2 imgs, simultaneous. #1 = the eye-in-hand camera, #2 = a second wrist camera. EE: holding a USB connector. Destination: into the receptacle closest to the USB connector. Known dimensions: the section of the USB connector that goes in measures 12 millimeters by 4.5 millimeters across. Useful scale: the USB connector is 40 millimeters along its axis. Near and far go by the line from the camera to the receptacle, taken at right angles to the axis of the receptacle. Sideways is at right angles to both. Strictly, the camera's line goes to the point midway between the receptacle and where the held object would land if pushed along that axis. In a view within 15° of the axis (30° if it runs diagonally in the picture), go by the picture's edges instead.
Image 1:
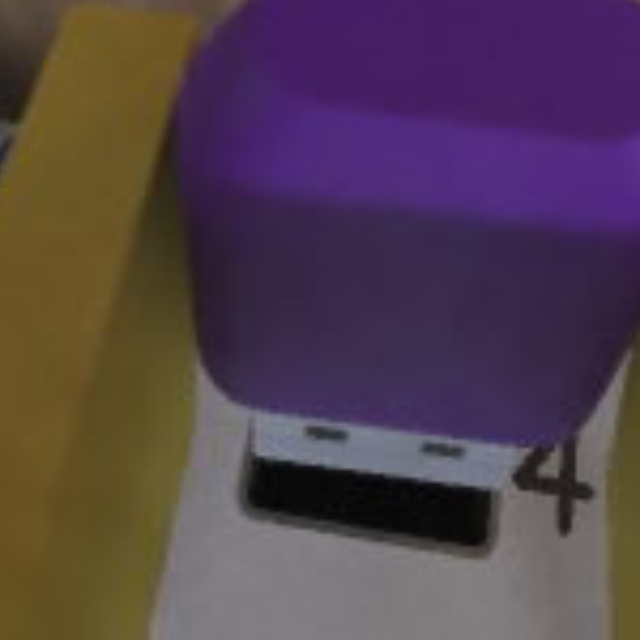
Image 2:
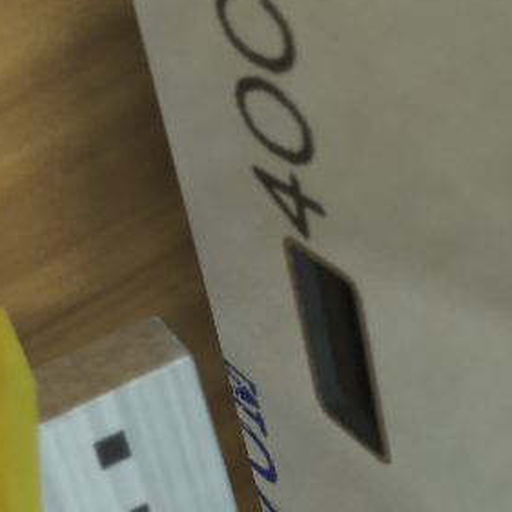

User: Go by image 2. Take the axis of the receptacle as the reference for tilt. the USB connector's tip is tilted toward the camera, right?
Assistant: yes
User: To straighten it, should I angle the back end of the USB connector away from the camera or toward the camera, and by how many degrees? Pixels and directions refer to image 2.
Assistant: Toward the camera, 3 degrees
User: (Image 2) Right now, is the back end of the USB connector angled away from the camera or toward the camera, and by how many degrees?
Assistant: Away from the camera, 3 degrees
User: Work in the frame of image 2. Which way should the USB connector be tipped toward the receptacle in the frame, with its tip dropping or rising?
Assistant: rising
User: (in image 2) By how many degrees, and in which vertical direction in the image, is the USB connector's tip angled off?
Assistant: 3° down
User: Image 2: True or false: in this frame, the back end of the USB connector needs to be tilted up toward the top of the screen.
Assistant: False
